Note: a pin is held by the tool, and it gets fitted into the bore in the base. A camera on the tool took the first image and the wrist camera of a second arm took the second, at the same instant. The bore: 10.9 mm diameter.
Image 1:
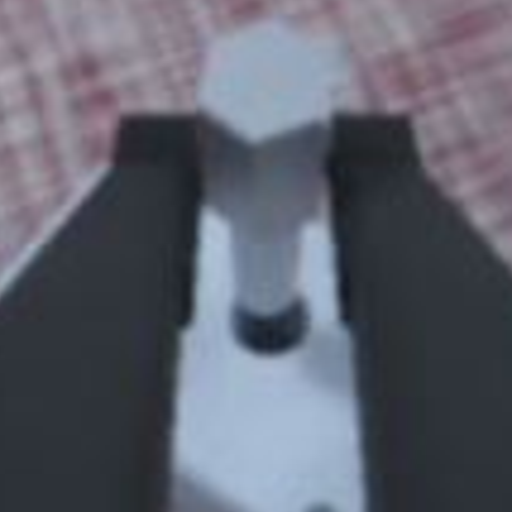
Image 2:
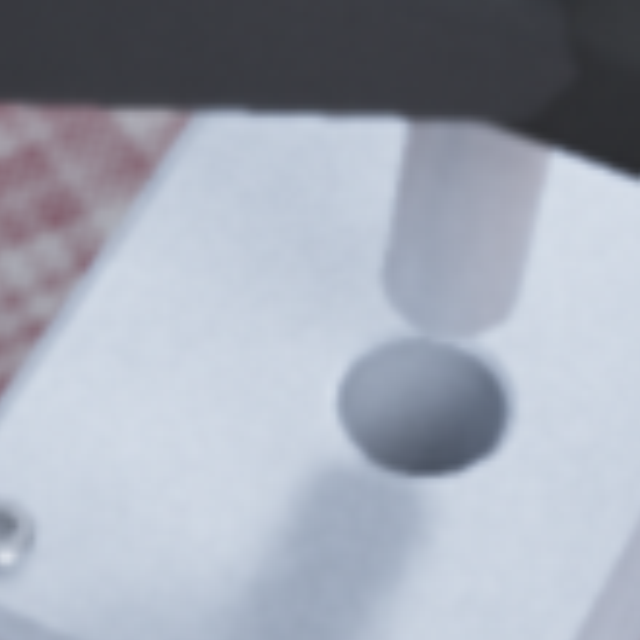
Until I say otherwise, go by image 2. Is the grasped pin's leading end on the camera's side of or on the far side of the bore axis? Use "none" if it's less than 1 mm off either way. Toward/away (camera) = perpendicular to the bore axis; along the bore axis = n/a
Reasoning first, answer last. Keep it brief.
Image 2: leading end at [451, 281], bore at [422, 400]
Image 1: leading end at [265, 283], bore at [269, 317]
Let g be the gap along the axis, d the offset away from image 2's camera, and s the offset to the right in image 2
s ≈ 0.5 mm
In image 2 it looks 7.3 mm out along the axis: 0.61 g + 0.8 d = 7.3
In image 1 it looks 0.0 mm across the axis (right is positive): -0.9 d + 0.44 s = 0.0
Solving: g = 11.6 mm, d = 0.2 mm
Answer: none
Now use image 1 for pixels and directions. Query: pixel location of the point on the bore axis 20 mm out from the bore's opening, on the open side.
[263, 263]
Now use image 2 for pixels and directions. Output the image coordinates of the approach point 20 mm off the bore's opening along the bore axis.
[459, 192]
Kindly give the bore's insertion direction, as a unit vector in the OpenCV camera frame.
[-0.03, 0.50, 0.87]
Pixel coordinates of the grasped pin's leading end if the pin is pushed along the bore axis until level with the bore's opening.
[430, 399]
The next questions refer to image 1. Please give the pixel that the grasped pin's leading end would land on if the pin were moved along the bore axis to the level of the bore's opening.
[269, 314]
